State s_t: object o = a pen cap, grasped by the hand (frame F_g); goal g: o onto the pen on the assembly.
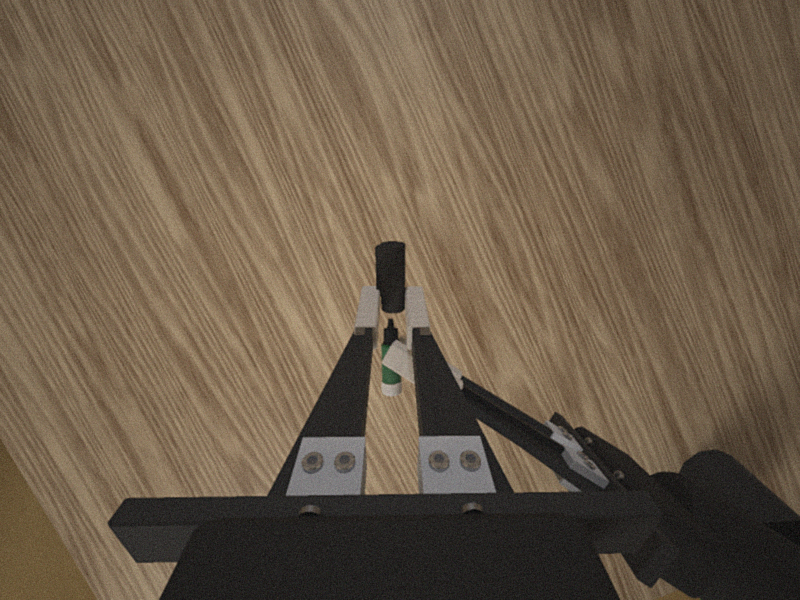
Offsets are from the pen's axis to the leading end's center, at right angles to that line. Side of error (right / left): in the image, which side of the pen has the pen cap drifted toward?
Right
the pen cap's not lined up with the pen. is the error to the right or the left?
to the right
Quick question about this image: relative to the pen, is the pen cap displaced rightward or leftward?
It's displaced rightward.
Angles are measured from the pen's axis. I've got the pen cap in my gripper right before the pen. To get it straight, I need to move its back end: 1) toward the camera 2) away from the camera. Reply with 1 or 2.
2
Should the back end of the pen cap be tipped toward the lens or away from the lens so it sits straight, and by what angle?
Away from the lens, 15.9°
